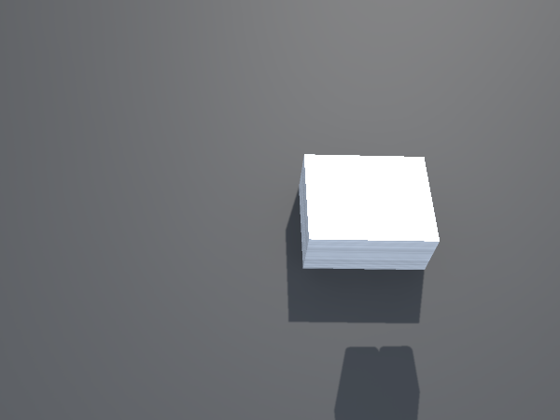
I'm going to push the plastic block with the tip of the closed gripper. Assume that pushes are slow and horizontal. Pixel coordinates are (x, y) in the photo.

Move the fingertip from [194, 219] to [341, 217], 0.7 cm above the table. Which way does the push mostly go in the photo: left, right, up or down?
right

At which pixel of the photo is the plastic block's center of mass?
[364, 212]

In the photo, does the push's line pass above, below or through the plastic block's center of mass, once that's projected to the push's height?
Through it

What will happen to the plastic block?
It slides along with almost no turn.
